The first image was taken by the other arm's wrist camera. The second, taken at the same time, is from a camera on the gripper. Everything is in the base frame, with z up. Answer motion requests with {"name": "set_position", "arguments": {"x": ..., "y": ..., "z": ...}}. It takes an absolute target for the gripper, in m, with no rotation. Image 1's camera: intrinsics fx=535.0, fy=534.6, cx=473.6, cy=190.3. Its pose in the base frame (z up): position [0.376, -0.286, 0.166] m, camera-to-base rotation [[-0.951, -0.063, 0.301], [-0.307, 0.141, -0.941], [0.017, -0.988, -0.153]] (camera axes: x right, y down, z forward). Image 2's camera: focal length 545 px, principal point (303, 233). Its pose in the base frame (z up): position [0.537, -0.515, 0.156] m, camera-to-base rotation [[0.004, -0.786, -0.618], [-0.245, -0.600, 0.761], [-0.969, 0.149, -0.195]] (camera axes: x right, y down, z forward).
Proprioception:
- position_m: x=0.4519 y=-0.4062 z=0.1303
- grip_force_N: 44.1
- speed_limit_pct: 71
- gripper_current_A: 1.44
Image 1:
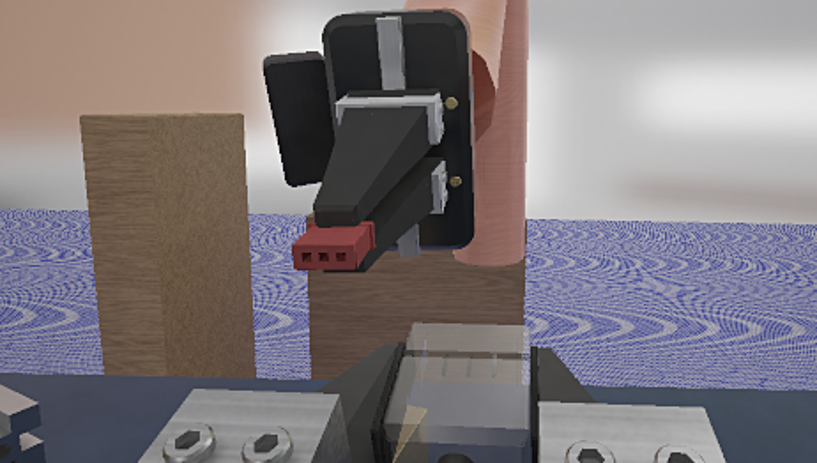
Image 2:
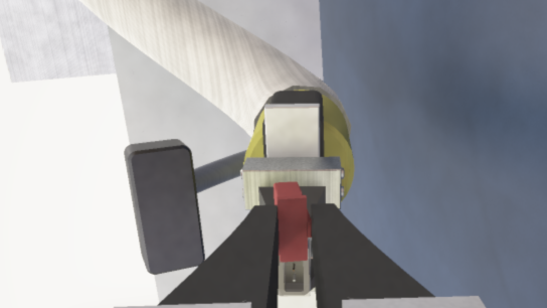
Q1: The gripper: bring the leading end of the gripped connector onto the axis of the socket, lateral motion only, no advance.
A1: {"name": "set_position", "arguments": {"x": 0.4142, "y": -0.4145, "z": 0.1318}}

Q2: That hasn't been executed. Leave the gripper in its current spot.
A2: {"name": "set_position", "arguments": {"x": 0.4519, "y": -0.4062, "z": 0.1303}}
